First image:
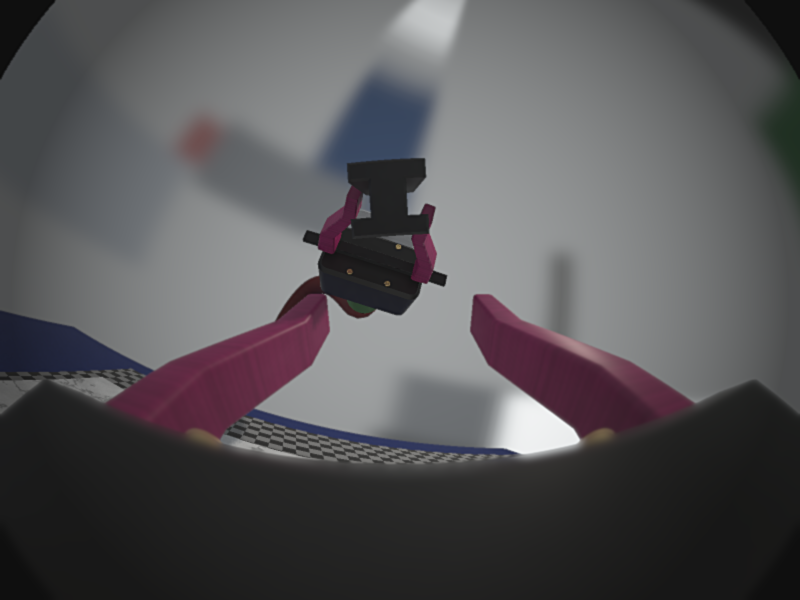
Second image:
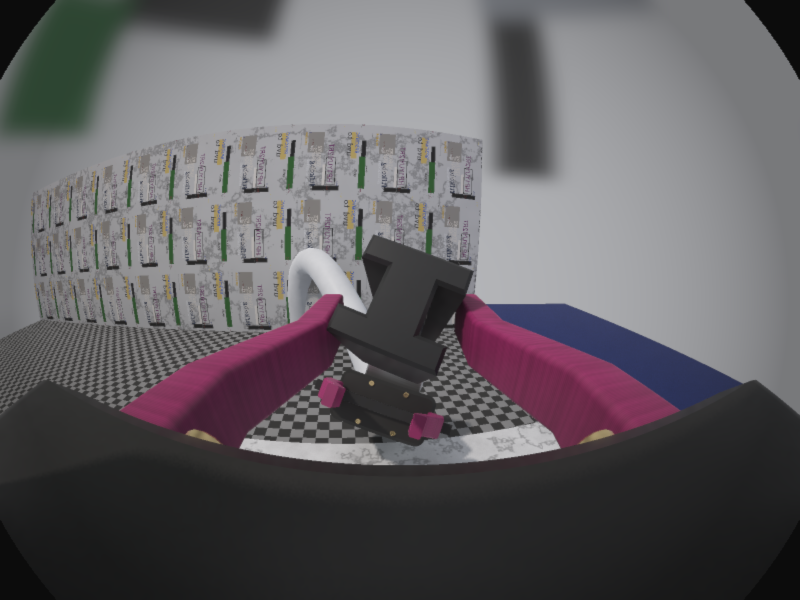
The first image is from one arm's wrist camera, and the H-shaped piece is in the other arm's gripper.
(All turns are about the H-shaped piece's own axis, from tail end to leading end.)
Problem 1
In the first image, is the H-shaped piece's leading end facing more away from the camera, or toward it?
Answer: toward
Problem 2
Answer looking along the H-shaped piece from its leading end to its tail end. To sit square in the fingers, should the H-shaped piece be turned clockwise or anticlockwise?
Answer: clockwise
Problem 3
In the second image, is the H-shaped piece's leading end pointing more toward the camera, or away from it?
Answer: away
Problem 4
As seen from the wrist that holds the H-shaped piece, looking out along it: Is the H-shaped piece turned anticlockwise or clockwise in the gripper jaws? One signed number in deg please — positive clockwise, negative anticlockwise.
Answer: 22
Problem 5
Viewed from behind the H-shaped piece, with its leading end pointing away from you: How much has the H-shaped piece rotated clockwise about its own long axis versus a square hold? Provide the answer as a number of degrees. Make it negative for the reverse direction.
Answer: 22
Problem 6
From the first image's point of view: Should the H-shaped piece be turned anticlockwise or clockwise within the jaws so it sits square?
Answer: clockwise
